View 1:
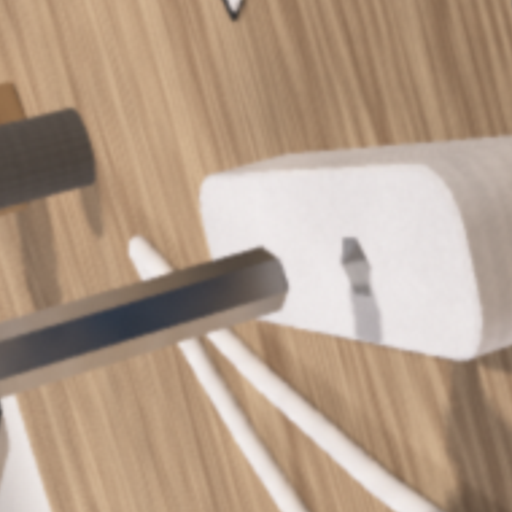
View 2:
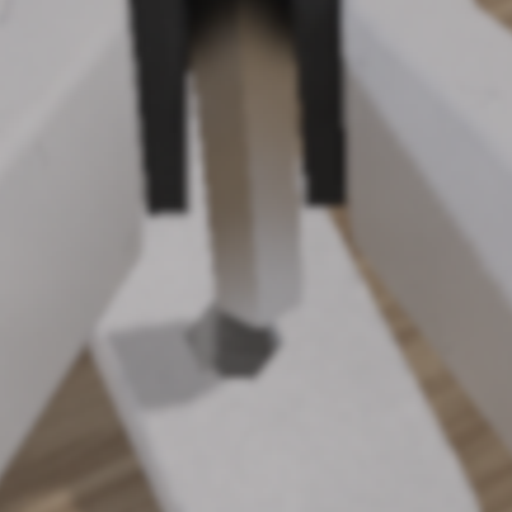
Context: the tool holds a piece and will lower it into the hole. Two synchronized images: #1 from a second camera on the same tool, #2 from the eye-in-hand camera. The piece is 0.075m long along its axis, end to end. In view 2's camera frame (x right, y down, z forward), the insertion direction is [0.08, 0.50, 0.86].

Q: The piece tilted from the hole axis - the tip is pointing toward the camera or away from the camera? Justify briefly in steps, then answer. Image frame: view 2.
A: If it were straight, the piece would be seen about 29° from end-on
It's seen about 26° from end-on
Its tail end leans 29 - 26 = 3° toward the camera, so its tip points away from the camera
So: Away
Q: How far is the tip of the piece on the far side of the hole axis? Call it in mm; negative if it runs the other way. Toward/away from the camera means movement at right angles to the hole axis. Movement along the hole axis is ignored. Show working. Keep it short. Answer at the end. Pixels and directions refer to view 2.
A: View 2: tip at (258, 285), hole at (234, 338)
View 1: tip at (275, 277), hole at (355, 266)
Let g be the gap along the axis, d the offset away from view 2's camera, and s the offset to the right in view 2
s ≈ 2.3 mm
In view 2 it looks 3.5 mm out along the axis: 0.47 g + 0.88 d - 0.01 s = 3.5
In view 1 it looks 8.5 mm out along the axis: 0.92 g + 0.36 d - 0.17 s = 8.5
Solving: g = 10.2 mm, d = -1.5 mm
So: -1.5
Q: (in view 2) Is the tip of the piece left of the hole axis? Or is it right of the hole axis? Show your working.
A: Tip at (258, 285), hole at (234, 338)
Gap along the axis ≈ 10.3 mm
Pushed straight in, it lands at (267, 353)
Its miss has a component of 30.9 px right
Scale that way ≈ 13.38 px/mm
Offset = 30.9 / 13.38 = 2.3 mm
So: Right
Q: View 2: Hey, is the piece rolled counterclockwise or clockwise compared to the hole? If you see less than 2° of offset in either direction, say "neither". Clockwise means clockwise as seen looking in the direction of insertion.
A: Clockwise
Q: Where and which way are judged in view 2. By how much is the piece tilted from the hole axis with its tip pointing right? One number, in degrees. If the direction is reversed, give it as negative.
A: -1
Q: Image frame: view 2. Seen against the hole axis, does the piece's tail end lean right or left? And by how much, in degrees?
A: Right, 1°
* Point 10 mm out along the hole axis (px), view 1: (274, 291)
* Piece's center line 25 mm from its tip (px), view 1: (53, 344)
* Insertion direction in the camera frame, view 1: [0.89, -0.30, 0.34]
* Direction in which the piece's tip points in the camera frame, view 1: [0.87, -0.30, 0.40]
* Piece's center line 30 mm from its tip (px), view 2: (243, 64)
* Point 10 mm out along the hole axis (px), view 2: (224, 272)
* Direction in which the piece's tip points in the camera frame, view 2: [0.05, 0.45, 0.89]
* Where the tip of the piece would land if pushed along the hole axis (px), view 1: (360, 251)
